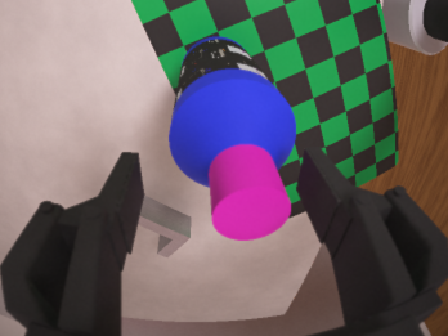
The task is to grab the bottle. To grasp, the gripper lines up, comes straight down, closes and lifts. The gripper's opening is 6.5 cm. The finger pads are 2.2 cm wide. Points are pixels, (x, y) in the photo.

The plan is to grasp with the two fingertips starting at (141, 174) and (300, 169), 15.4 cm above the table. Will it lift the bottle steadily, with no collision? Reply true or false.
true
